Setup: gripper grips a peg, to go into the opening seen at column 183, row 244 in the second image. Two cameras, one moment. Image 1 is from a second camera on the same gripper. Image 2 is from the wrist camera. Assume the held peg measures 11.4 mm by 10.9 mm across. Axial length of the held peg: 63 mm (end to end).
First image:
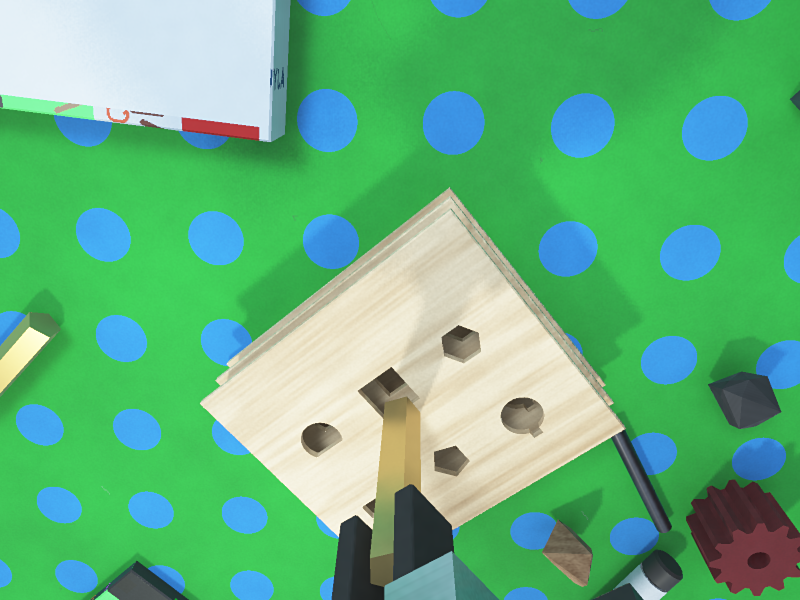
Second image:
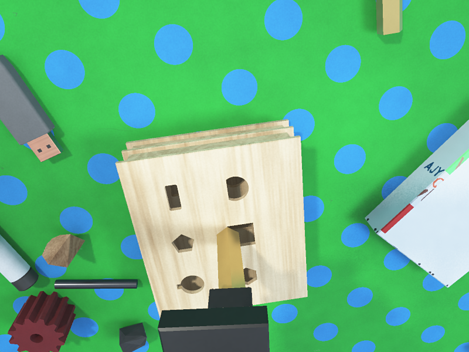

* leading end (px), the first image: [400, 412]
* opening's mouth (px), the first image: [450, 461]
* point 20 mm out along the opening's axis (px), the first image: [450, 503]
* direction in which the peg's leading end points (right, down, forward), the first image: [0.03, -0.38, 0.92]
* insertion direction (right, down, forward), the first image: [0.06, -0.38, 0.92]
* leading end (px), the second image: [228, 236]
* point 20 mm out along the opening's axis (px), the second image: [181, 269]
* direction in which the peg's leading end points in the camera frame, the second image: [-0.06, -0.46, 0.88]
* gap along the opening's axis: 0.0 cm
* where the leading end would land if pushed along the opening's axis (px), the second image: [227, 236]
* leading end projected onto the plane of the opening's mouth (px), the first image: [401, 411]

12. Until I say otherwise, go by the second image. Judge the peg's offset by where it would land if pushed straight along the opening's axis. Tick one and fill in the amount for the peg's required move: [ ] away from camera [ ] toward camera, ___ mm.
Away from camera, 4 mm

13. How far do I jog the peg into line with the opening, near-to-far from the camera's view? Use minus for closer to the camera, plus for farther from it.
+4 mm

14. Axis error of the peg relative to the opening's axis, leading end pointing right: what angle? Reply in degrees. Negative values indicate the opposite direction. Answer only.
1

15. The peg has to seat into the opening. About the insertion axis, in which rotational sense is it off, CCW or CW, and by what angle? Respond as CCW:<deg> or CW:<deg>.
CW:3

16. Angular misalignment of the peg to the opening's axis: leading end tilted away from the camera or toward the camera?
toward

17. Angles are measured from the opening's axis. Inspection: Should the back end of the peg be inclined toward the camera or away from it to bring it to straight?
The back end should be inclined 2° toward the camera.

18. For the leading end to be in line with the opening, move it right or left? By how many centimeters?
2.3 cm left

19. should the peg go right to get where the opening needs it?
no

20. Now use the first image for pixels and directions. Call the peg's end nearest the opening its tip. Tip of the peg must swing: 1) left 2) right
2

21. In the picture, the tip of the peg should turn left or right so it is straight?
right
